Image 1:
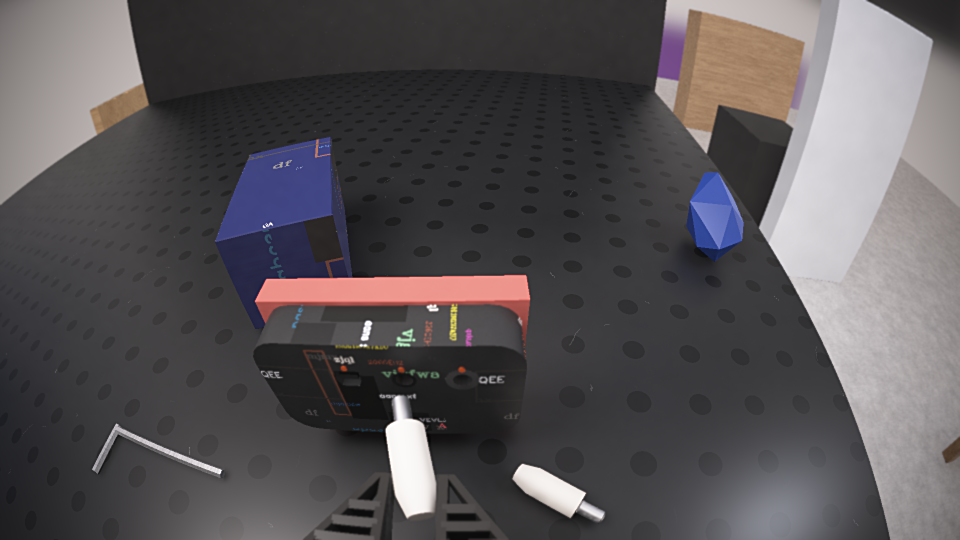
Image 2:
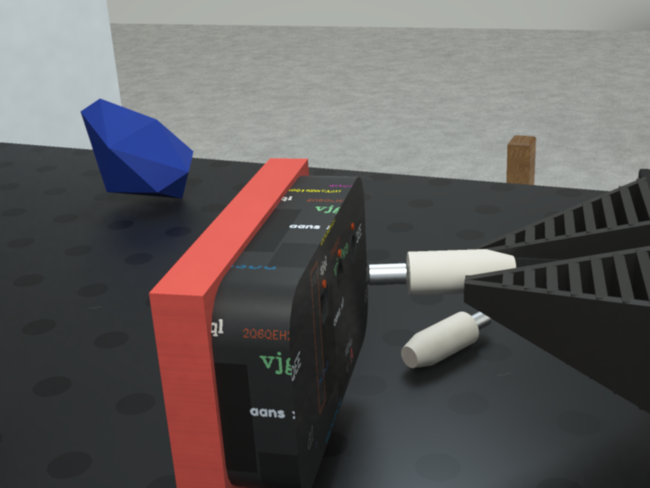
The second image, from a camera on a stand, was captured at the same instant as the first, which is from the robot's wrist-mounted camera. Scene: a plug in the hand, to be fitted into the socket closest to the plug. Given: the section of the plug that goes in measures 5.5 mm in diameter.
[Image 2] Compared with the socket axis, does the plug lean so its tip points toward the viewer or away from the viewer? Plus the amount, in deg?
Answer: Toward, 12°
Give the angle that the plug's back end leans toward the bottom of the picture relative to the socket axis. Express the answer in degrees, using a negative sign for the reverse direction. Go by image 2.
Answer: -4
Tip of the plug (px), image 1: (400, 398)
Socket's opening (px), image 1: (404, 380)
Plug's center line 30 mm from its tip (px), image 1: (415, 488)
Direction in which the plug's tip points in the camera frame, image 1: [-0.25, -0.63, 0.74]
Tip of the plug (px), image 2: (366, 275)
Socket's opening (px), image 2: (339, 273)
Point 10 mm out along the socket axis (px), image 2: (377, 274)
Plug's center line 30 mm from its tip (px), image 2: (481, 271)
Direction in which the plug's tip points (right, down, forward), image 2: [-1.00, 0.03, 0.00]
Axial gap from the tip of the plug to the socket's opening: 7.2 mm
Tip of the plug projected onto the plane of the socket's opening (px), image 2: (339, 273)
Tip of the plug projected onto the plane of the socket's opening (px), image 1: (402, 380)
